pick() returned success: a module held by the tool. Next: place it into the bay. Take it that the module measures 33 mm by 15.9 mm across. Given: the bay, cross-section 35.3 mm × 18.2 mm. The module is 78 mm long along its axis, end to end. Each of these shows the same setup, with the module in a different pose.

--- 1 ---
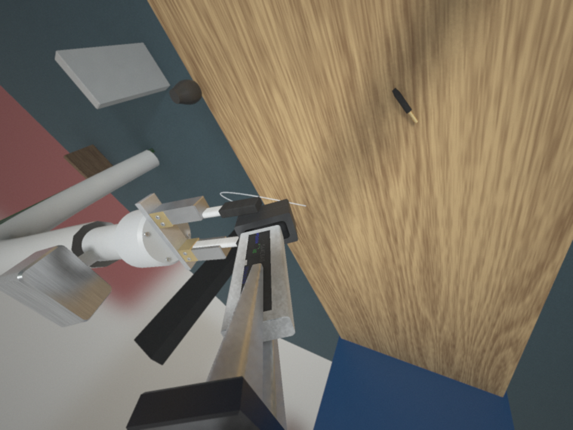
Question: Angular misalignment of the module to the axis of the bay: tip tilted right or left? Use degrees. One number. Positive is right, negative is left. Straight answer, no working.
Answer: -2
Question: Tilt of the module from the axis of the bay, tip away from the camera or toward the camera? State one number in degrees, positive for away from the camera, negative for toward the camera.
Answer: +2

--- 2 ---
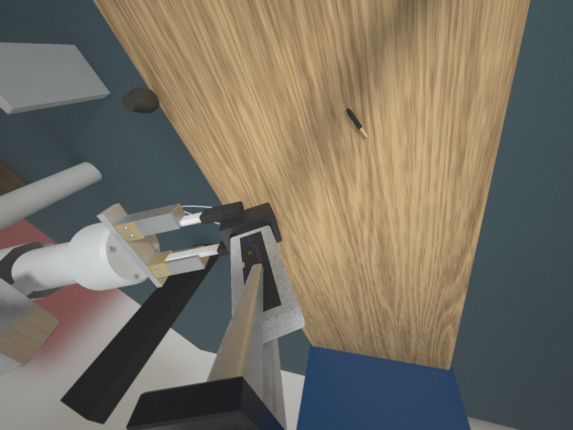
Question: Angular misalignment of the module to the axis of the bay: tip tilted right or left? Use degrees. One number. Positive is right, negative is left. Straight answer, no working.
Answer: 0
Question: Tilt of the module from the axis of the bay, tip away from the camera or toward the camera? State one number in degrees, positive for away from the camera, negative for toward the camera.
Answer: 0
